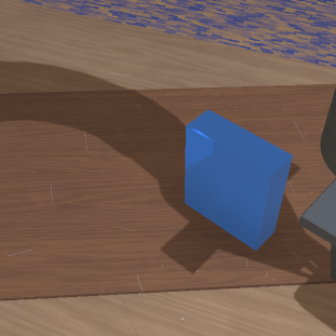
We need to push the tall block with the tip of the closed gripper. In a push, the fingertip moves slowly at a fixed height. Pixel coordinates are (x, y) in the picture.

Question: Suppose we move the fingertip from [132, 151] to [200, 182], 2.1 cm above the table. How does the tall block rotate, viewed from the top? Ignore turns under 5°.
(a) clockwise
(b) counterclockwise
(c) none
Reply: c
